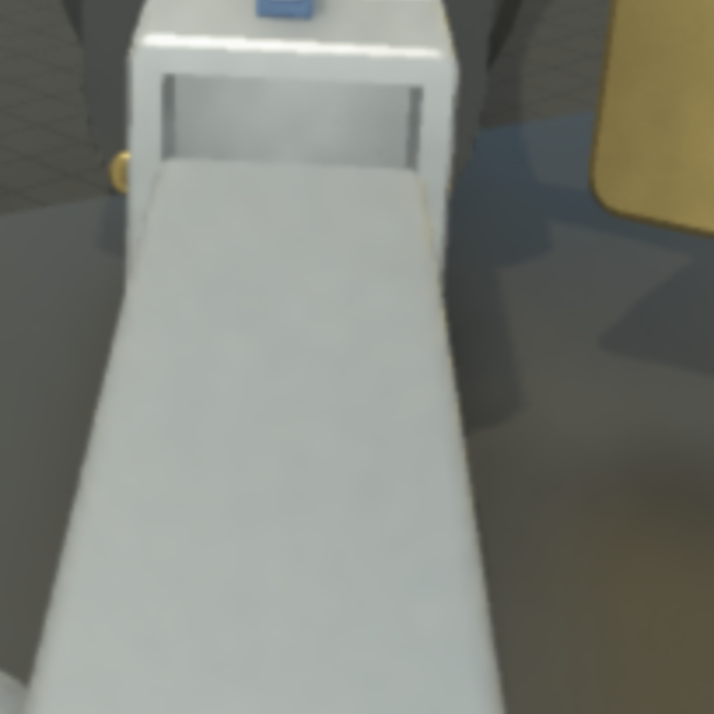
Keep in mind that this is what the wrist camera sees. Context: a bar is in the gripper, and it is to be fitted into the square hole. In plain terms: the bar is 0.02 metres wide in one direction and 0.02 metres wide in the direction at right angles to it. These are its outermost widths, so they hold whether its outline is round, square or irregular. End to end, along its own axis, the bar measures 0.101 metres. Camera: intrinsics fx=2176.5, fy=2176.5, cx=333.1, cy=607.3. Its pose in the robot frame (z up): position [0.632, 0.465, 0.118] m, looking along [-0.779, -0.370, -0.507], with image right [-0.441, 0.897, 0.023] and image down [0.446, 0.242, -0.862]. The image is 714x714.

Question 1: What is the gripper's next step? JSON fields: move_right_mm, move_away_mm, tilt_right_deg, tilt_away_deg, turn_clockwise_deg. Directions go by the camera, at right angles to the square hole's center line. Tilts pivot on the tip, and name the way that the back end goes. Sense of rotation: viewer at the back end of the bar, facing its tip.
{"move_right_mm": -0.1, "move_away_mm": -1.2, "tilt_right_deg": 0, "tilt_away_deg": 0, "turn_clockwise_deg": 0}
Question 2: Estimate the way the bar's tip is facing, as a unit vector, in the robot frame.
[-0.89, -0.44, -0.06]
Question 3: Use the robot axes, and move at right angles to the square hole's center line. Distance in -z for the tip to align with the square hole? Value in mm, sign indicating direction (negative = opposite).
-1
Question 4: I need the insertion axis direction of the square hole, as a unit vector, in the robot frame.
[-0.89, -0.44, -0.06]
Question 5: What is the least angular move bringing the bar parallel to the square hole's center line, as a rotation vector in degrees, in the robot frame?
[0, 0, 0]
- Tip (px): (285, 294)
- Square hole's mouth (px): (287, 206)
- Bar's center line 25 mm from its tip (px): (279, 419)
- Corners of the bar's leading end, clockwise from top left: (154, 157), (426, 170), (408, 422), (151, 411)
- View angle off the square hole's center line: 17°
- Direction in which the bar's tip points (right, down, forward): [-0.01, -0.46, 0.89]
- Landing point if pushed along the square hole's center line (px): (288, 220)
